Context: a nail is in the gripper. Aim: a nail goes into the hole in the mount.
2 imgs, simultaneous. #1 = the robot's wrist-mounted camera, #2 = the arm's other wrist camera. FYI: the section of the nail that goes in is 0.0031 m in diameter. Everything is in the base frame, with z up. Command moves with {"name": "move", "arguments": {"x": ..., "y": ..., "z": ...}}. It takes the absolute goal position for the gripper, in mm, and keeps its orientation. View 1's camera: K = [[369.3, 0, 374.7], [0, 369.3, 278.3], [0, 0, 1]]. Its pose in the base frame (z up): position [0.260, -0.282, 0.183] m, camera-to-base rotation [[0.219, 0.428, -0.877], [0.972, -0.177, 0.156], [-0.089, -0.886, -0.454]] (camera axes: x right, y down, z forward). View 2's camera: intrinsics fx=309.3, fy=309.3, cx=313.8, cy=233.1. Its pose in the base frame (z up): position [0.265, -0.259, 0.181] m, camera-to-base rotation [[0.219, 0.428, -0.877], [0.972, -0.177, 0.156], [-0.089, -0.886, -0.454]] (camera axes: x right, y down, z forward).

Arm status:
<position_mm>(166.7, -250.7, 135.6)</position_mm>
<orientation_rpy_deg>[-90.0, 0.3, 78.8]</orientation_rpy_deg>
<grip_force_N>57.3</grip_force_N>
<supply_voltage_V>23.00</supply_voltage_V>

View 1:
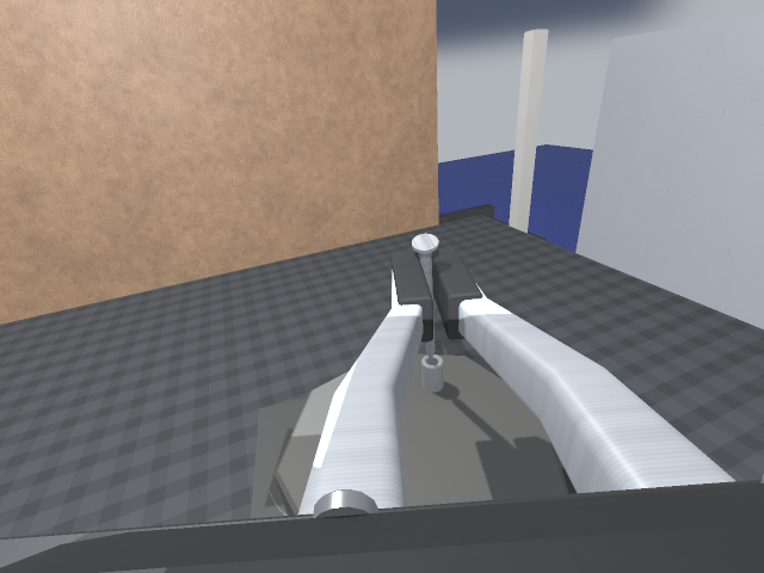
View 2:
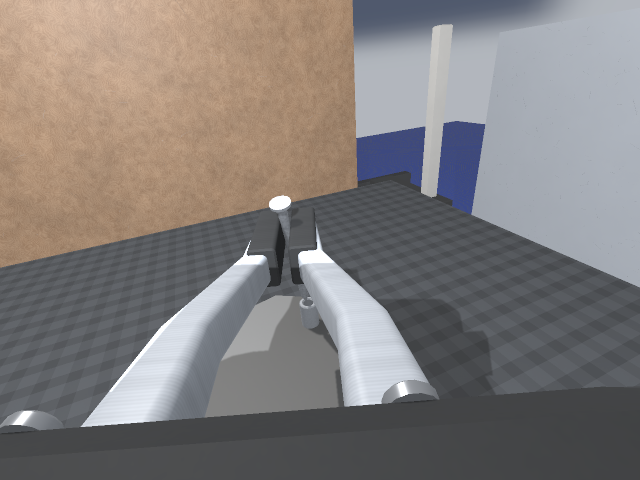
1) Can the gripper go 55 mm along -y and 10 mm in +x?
{"name": "move", "arguments": {"x": 176.7, "y": -305.7, "z": 135.6}}
